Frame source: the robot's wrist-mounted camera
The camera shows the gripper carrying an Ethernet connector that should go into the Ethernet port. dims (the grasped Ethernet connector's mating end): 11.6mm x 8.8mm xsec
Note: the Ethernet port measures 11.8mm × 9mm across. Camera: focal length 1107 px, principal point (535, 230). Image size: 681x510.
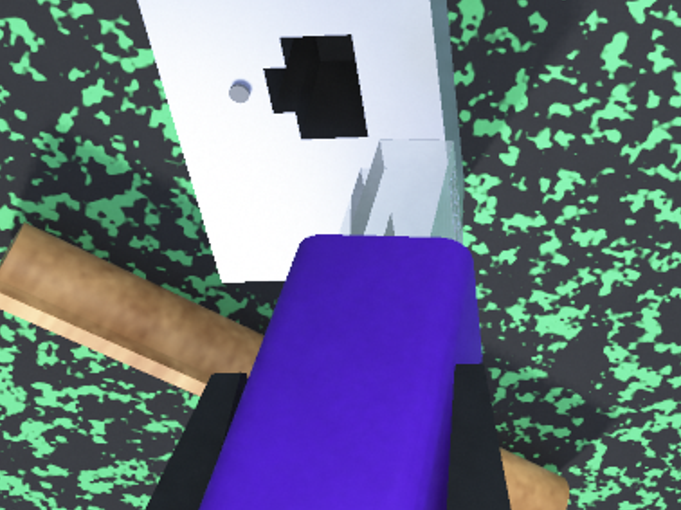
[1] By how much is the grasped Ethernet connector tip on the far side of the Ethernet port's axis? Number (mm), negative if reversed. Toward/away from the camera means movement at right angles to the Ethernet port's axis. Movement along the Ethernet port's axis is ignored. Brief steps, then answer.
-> Leading end at (423, 189), Ethernet port at (325, 88)
Gap along the axis ≈ 11.4 mm
Pushed straight in, it lands at (430, 119)
Its miss has a component of 11.6 px away from the camera
Scale that way ≈ 8.37 px/mm
Offset = 11.6 / 8.37 = 1.4 mm
So: +1.4
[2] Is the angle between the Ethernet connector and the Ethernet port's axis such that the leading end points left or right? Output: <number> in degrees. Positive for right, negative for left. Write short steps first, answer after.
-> Leading end at (423, 189)
30 mm back along its center line: (356, 447)
If it were straight, that would be at (398, 448)
The difference has a component of 41.7 px left
At about 14.04 px/mm, that's 41.7 / 14.04 = 3.0 mm
Its rear end leans asin(3.0 / 30) = 6° that way, so its leading end points right
So: +6
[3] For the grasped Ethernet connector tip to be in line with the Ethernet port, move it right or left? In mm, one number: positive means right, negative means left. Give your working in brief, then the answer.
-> Leading end at (423, 189), Ethernet port at (325, 88)
Gap along the axis ≈ 11.4 mm
Pushed straight in, it lands at (430, 119)
Its miss has a component of 108.3 px right
Scale that way ≈ 10.23 px/mm
Offset = 108.3 / 10.23 = 10.6 mm
So: -10.6
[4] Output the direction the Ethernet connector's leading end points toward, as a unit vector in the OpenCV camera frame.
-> [0.08, -0.64, 0.76]
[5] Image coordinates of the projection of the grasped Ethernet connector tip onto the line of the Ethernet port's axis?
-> (309, 158)
